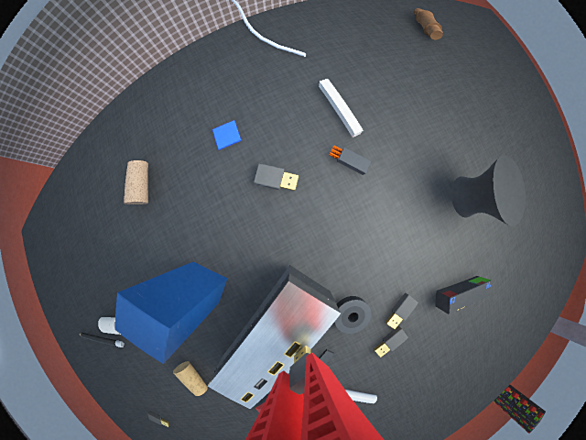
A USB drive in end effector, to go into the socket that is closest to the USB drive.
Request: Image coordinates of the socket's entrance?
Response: [292, 349]

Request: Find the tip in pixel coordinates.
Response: [302, 352]

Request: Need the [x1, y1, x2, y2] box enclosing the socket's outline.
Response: [284, 342, 301, 357]

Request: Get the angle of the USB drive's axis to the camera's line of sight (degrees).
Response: 35

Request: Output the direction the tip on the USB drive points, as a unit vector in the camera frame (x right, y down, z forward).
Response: [0.00, 0.00, 1.00]

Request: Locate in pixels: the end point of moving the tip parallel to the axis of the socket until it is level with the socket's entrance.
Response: [301, 350]

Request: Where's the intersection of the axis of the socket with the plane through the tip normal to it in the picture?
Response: [292, 352]
